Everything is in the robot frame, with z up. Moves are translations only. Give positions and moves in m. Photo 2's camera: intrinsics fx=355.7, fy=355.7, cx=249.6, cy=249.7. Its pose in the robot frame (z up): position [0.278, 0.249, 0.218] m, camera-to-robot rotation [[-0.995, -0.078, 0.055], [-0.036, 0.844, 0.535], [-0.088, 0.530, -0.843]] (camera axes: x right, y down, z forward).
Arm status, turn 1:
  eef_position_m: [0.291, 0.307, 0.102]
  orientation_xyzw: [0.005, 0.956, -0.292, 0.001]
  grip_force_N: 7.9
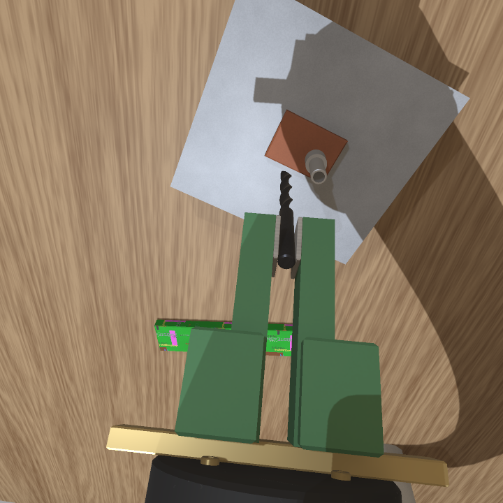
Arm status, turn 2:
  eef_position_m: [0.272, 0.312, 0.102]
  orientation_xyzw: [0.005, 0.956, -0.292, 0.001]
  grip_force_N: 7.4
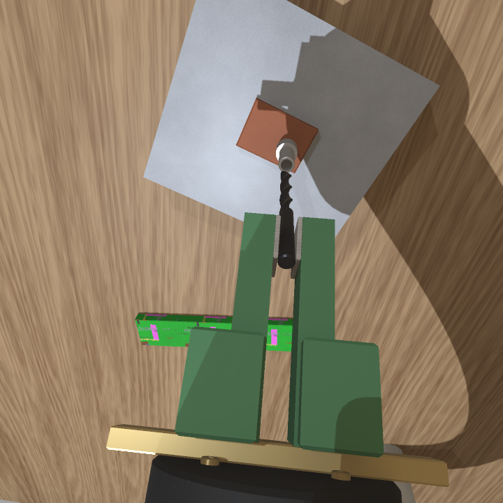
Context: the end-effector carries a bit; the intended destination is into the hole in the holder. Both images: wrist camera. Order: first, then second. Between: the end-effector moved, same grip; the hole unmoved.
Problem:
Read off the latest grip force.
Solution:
7.4 N

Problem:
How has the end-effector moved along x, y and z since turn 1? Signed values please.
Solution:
[-0.019, 0.005, 0.000]

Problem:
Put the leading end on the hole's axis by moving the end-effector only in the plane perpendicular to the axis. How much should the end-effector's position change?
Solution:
[0.000, 0.000, 0.000]

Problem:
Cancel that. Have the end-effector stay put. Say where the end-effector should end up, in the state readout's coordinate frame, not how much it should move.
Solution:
[0.272, 0.312, 0.102]
